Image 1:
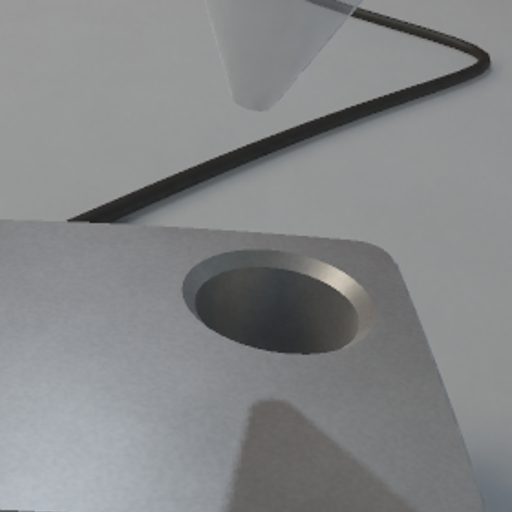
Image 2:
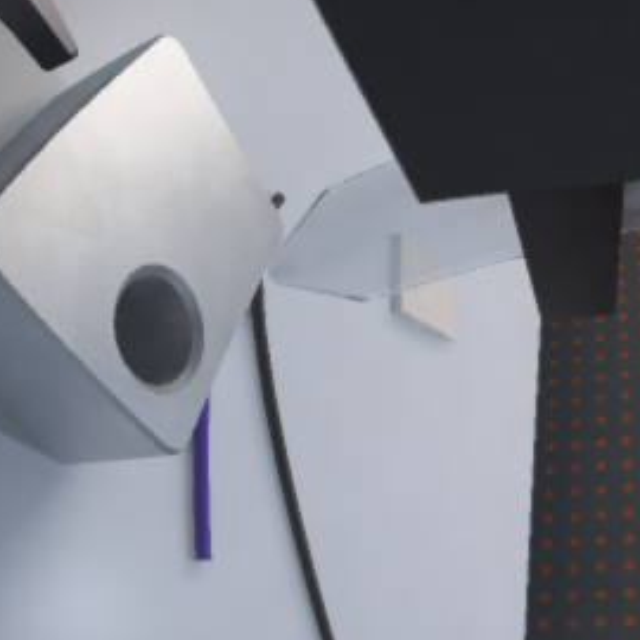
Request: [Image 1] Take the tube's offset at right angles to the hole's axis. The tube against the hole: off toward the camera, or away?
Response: toward the camera
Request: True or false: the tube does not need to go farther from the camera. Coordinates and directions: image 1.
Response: False
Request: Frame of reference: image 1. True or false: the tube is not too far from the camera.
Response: True
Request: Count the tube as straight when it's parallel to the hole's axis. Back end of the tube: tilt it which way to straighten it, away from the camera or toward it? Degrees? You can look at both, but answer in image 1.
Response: Away from the camera, 9°
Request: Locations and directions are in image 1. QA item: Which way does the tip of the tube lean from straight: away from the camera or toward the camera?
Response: The tip leans 9° away from the camera.
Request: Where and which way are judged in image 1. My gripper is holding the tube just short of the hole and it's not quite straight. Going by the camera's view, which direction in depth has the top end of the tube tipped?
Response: Toward the camera
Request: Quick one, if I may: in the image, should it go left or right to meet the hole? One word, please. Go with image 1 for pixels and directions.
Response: right
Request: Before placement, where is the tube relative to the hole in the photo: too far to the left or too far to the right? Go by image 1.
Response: It's too far to the left.
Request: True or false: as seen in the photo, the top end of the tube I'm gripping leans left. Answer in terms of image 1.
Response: False
